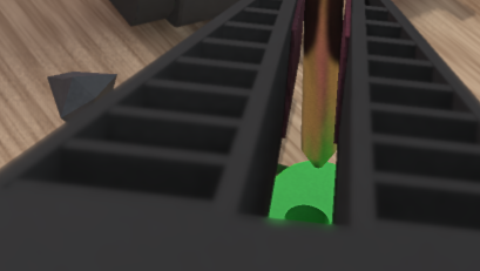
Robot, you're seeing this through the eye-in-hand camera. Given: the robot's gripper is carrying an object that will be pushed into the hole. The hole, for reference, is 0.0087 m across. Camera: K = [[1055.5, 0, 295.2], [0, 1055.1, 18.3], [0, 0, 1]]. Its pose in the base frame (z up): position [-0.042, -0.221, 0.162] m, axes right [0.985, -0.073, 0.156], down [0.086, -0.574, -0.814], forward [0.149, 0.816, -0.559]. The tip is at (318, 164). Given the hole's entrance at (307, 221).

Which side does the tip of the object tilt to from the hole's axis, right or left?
Right
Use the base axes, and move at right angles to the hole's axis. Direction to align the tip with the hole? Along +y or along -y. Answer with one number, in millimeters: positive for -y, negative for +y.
1
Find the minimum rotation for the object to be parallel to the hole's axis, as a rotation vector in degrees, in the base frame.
[5, 8, 0]
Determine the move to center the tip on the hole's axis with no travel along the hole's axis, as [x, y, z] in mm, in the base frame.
[0.1, -1.2, 0.0]
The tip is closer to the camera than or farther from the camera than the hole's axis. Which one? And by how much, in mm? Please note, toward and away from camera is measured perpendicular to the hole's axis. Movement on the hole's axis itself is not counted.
Farther, 1 mm
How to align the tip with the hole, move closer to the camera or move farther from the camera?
Closer
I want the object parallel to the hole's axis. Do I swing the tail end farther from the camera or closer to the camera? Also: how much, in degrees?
Closer, 3°
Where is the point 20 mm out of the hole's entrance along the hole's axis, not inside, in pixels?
(325, 142)
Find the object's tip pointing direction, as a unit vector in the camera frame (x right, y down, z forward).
[-0.02, 0.87, 0.50]
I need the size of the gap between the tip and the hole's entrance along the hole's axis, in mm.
13 mm
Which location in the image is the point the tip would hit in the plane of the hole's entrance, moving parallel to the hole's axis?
(306, 216)
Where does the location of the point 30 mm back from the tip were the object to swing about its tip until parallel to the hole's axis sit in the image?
(348, 32)
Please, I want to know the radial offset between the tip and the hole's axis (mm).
1 mm
